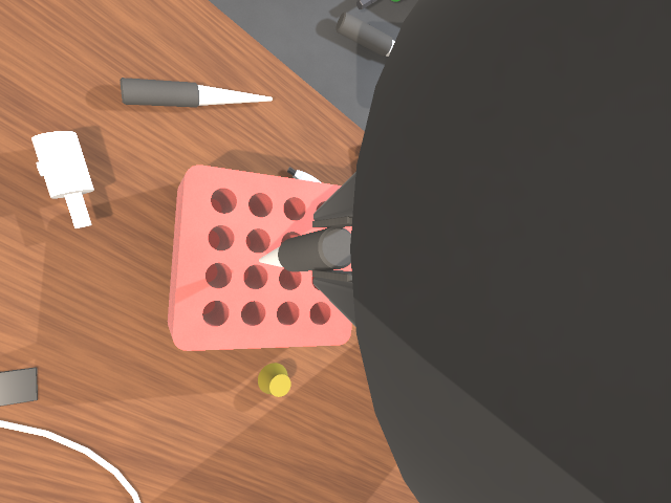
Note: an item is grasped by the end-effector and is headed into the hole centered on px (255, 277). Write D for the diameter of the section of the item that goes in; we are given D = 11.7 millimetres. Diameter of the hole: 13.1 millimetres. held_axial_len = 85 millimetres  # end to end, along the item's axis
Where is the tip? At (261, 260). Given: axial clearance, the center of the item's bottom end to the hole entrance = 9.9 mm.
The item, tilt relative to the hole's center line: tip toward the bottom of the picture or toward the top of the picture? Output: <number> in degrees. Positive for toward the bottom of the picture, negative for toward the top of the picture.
4

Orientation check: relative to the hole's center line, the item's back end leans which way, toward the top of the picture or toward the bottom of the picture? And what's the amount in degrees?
4° up

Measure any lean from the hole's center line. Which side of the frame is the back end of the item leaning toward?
Right

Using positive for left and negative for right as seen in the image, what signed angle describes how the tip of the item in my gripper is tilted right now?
2°

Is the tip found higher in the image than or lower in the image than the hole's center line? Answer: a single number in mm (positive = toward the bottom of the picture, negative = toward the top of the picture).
-9.0

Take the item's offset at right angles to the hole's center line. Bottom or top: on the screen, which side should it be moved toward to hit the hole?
bottom
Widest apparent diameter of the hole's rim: 25 px
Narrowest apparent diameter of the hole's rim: 24 px
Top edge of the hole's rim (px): (255, 264)
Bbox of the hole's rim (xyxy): [243, 264, 268, 289]
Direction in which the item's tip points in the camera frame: [-0.46, 0.08, 0.89]
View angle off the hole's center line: 15°
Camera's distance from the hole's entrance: 21.9 cm
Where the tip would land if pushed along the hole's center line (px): (256, 259)
